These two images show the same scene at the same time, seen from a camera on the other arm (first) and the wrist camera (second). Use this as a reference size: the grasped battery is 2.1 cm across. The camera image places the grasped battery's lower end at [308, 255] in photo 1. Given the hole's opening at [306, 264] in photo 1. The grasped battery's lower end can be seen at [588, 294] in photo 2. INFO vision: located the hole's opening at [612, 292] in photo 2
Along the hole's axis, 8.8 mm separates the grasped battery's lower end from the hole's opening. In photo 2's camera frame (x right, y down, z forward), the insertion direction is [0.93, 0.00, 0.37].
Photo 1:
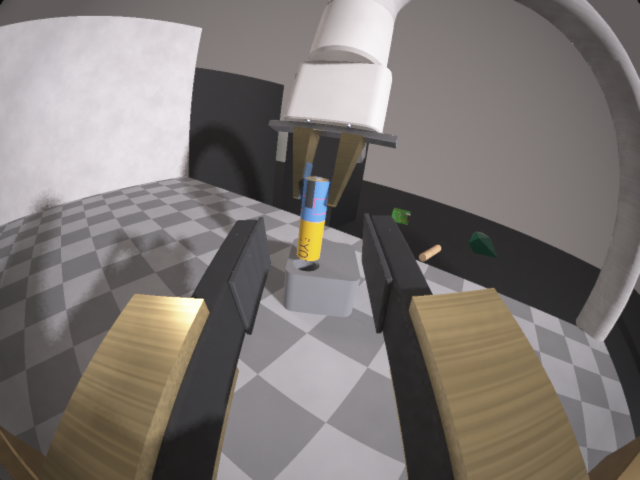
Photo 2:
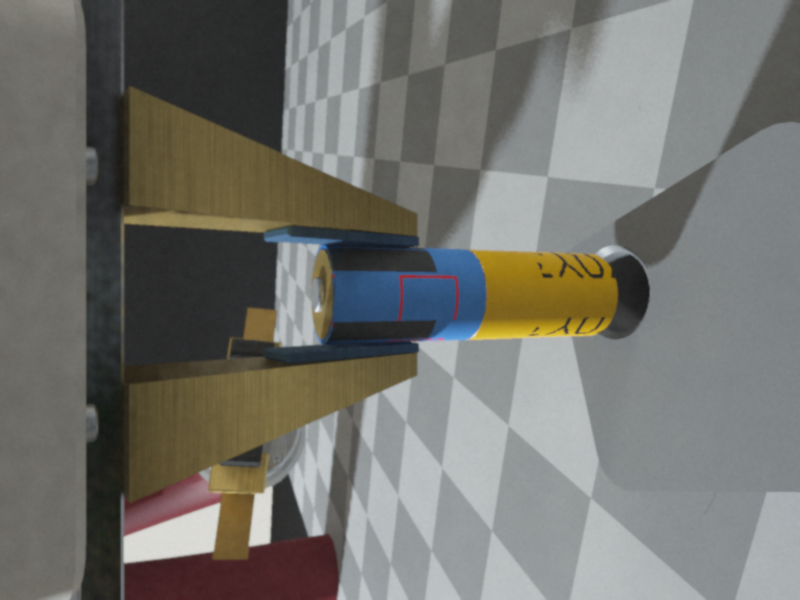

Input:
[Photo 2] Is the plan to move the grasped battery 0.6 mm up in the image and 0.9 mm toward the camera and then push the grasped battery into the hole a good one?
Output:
Not yet. That move goes the wrong way. Move the grasped battery 0.6 mm up in the image and 0.9 mm away from the camera. Then push it straight in.
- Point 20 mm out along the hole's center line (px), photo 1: [308, 244]
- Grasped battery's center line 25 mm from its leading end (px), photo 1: [311, 230]
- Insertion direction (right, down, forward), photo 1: [-0.13, 0.90, 0.42]
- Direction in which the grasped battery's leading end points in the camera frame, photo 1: [-0.13, 0.90, 0.42]
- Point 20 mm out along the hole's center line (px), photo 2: [550, 292]
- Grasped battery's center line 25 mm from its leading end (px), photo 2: [505, 294]
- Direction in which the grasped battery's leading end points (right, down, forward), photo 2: [0.93, 0.00, 0.37]
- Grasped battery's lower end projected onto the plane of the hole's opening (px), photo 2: [615, 294]
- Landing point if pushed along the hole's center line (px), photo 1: [307, 263]
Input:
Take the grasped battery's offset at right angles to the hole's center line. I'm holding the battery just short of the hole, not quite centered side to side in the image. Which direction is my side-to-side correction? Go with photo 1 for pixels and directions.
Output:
Leftward.
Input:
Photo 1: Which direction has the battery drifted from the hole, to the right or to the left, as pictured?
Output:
It has drifted to the right.
